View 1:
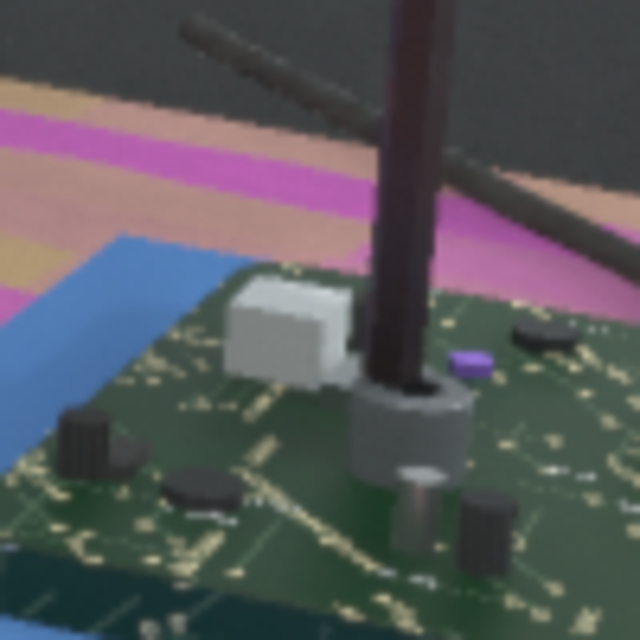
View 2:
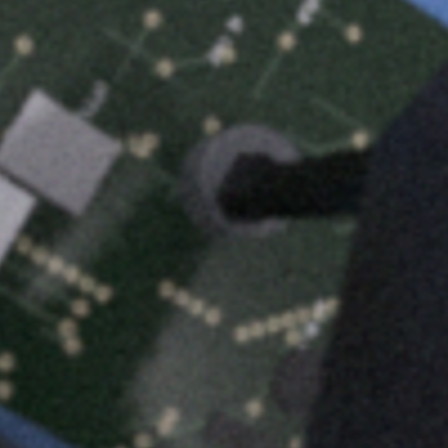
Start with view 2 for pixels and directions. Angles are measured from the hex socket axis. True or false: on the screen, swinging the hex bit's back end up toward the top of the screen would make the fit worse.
False

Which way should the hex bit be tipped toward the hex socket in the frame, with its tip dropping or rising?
dropping

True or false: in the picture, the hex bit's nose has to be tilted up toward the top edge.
False

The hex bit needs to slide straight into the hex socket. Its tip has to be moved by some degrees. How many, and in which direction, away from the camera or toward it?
2 degrees, away from the camera.

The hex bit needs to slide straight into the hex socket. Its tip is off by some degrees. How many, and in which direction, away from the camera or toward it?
2 degrees, toward the camera.

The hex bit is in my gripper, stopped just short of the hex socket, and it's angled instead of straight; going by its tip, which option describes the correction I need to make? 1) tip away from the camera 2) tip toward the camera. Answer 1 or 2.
1

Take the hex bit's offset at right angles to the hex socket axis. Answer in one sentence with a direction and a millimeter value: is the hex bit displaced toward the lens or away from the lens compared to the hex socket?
It is displaced 2 mm toward the lens.

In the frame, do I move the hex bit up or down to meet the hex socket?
up

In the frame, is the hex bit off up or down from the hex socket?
down
